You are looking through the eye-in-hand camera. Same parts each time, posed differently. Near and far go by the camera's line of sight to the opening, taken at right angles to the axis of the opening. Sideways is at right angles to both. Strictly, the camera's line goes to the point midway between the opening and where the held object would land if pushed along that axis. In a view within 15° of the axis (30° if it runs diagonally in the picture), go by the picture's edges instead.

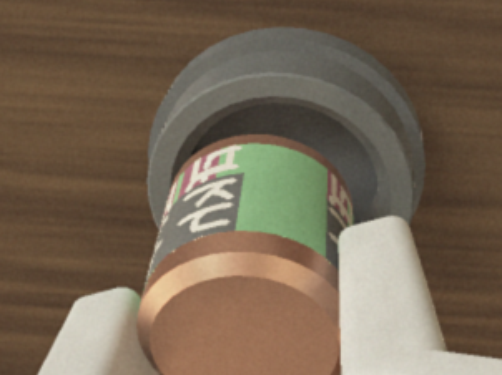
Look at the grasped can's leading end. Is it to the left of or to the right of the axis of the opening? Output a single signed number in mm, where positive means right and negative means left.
-2.6
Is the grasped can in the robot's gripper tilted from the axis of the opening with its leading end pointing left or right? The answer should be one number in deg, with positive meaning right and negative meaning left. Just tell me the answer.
-3.8
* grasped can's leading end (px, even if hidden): (262, 203)
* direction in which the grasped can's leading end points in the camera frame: [-0.01, -0.55, 0.84]

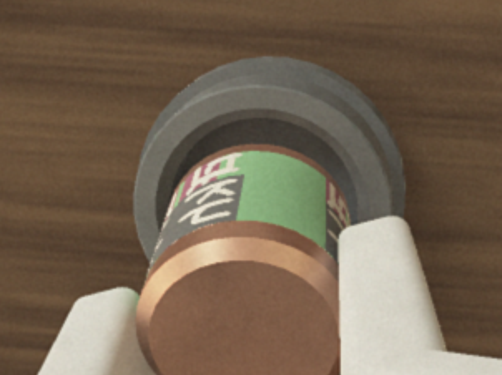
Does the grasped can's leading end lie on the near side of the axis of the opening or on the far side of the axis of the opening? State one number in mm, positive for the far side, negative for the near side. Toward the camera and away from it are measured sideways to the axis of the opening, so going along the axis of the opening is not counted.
-1.0
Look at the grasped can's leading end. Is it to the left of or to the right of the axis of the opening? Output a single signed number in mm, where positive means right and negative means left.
+0.2
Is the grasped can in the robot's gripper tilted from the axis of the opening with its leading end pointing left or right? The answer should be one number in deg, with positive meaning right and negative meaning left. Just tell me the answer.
-8.0
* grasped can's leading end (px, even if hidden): (260, 218)
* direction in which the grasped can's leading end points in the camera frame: [-0.02, -0.43, 0.90]

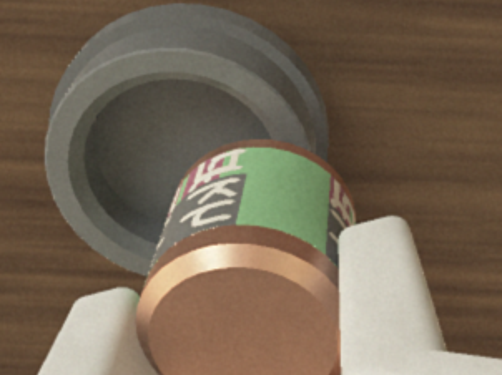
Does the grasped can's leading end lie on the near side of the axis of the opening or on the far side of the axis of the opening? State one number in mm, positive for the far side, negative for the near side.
+0.6
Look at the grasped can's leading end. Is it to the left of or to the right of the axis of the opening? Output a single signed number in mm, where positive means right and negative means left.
+14.4
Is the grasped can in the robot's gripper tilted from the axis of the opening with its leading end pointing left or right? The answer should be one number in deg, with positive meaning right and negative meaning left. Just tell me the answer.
+0.5
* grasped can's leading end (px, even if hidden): (265, 211)
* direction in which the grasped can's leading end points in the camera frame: [0.02, -0.49, 0.87]

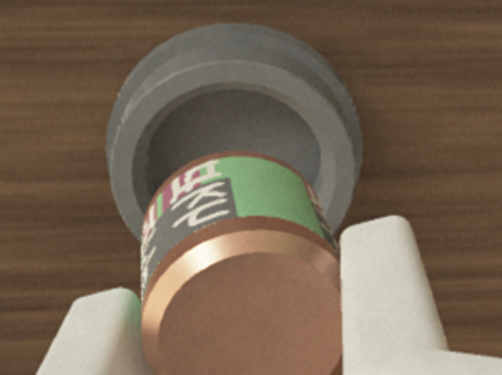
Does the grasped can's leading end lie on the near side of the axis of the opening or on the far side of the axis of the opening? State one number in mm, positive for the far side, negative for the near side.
+1.0
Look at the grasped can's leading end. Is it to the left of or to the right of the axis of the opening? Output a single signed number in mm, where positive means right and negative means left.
+0.3
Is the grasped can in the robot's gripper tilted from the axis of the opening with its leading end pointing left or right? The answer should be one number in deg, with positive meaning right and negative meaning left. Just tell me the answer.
-6.2
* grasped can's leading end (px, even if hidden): (233, 228)
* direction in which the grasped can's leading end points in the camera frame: [-0.20, -0.36, 0.91]

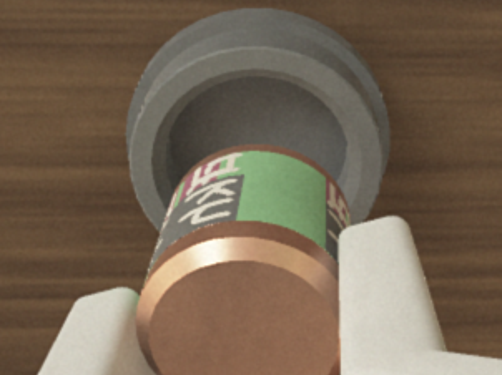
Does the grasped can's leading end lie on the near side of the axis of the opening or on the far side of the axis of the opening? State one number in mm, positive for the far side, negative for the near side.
+3.0
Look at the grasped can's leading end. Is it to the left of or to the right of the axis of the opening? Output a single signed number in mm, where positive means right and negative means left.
+1.1
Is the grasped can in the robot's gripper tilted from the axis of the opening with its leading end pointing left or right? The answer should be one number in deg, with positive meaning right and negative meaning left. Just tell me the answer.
+2.1
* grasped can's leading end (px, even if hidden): (260, 218)
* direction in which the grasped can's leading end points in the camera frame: [-0.02, -0.43, 0.90]

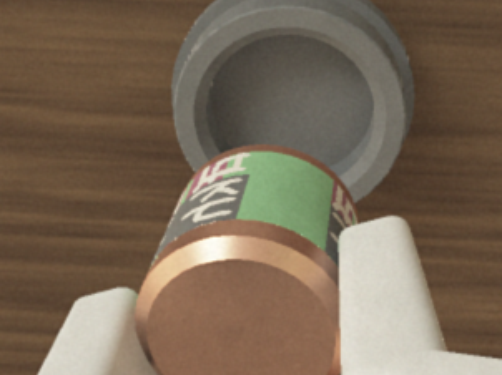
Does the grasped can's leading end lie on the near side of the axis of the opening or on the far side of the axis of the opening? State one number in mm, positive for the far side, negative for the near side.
+5.6
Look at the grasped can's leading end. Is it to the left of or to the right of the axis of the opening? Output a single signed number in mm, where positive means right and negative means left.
-0.6
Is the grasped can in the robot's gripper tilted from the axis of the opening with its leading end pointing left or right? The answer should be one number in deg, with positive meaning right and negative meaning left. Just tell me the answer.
+2.1
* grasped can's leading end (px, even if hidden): (270, 219)
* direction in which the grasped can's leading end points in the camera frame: [0.04, -0.42, 0.91]

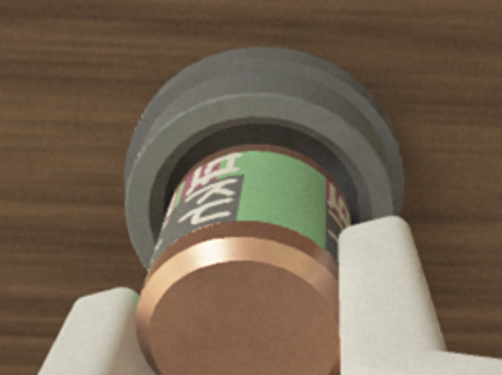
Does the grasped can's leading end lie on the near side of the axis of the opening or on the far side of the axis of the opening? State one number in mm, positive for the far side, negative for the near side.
0.0
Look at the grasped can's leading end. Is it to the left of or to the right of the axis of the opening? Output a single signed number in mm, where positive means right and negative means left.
0.0
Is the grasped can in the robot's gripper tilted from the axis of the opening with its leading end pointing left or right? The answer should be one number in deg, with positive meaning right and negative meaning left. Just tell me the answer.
0.0
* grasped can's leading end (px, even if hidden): (260, 218)
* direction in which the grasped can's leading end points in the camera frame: [-0.02, -0.43, 0.90]

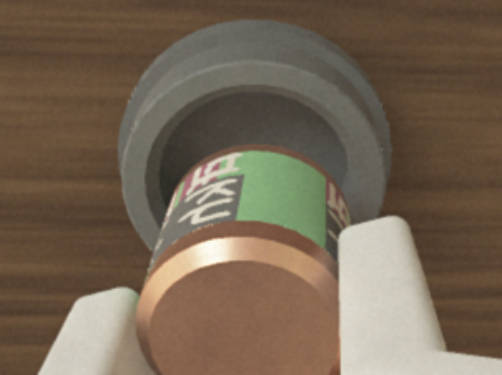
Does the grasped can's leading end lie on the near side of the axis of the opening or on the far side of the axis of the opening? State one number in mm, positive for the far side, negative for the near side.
+2.8
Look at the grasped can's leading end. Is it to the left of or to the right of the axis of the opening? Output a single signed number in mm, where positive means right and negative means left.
+1.1
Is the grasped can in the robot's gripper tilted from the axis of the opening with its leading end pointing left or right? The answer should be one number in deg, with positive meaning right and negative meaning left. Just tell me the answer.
+2.9
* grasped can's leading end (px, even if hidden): (260, 218)
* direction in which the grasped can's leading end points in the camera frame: [-0.02, -0.43, 0.90]
